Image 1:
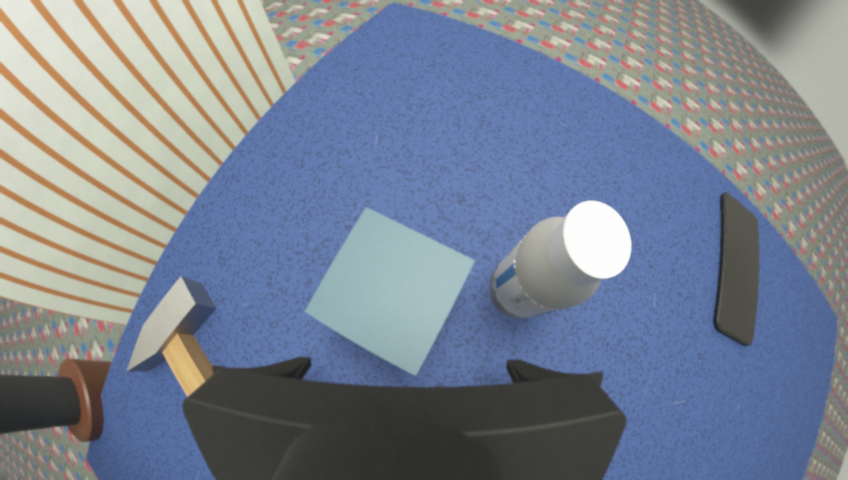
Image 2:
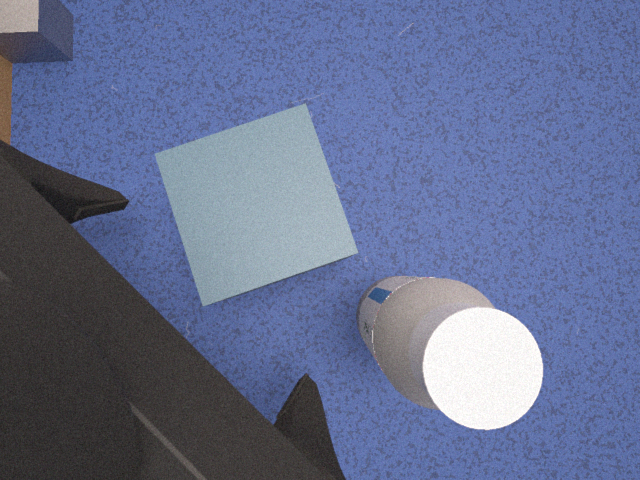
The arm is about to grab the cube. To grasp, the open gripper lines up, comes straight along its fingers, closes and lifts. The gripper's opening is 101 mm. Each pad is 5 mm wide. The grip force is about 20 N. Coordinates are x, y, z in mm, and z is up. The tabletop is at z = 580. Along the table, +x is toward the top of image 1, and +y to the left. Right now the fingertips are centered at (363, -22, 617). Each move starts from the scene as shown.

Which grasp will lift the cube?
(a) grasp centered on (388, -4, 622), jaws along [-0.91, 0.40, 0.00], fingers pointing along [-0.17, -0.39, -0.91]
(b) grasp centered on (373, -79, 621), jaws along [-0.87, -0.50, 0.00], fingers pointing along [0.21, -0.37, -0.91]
(a)

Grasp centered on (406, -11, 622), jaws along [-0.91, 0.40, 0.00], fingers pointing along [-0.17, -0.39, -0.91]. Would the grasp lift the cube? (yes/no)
yes

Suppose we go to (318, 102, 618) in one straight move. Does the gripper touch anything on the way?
No

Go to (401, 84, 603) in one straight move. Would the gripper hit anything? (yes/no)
yes

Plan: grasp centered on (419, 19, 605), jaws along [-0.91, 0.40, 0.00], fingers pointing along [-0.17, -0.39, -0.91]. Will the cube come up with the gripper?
No

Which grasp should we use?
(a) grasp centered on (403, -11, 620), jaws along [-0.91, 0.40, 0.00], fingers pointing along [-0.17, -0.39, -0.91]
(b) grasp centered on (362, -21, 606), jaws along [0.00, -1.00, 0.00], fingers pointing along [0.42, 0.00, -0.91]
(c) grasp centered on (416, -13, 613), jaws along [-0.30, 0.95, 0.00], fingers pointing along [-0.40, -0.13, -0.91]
(a)

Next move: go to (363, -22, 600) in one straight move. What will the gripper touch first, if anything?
Nothing

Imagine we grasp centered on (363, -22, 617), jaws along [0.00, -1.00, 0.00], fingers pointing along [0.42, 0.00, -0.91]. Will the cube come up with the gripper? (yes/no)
no

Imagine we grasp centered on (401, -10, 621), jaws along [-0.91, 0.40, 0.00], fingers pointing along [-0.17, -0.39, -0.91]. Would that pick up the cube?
Yes.
